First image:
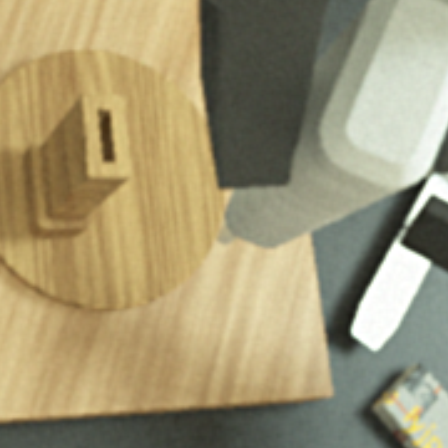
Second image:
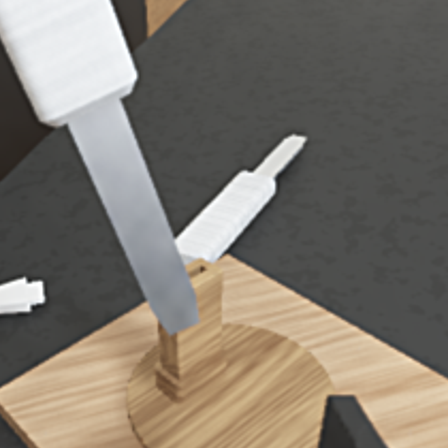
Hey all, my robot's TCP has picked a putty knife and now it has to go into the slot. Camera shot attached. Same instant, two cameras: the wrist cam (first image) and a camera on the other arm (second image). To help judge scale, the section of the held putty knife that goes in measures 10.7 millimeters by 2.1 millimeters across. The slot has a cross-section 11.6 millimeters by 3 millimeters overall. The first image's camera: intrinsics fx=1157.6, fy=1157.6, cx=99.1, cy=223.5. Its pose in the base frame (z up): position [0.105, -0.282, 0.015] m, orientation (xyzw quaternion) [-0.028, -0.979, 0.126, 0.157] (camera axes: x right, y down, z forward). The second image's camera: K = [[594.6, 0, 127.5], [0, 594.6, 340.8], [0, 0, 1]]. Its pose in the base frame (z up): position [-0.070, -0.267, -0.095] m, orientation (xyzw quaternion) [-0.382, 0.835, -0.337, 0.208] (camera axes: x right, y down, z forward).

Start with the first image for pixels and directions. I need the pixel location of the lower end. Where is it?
[226, 222]

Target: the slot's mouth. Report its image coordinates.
[106, 135]

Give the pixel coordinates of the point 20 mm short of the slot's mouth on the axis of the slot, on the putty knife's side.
[138, 101]

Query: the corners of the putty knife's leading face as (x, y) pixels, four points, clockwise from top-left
[231, 204], [236, 206], [221, 241], [216, 238]

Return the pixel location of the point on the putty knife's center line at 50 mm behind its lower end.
[267, 189]

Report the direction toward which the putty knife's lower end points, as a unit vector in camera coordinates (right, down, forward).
[-0.02, 0.10, 0.99]

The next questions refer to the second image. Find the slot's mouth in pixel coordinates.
[188, 275]

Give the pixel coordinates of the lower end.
[184, 328]

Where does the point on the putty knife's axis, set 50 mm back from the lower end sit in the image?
[99, 126]

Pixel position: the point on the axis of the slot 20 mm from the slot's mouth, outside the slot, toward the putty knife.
[187, 213]

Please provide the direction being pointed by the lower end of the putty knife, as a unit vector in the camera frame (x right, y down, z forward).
[0.37, 0.76, 0.53]

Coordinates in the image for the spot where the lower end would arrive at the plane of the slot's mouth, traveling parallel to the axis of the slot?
[185, 349]

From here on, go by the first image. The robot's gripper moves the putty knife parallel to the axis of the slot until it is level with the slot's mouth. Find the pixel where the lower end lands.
[212, 231]

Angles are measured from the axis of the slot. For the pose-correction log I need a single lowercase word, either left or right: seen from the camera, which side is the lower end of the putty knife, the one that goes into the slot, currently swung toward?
right

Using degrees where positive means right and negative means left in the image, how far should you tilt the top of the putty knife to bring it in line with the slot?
16°

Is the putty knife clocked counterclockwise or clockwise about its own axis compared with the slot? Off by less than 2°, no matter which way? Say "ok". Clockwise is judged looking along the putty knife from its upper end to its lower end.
Clockwise

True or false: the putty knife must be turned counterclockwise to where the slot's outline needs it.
True

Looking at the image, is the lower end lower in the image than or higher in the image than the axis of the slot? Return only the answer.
Lower

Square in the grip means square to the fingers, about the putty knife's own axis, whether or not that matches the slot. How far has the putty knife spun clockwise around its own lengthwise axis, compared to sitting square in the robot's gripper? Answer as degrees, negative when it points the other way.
27

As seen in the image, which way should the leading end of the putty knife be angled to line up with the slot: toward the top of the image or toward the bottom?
bottom
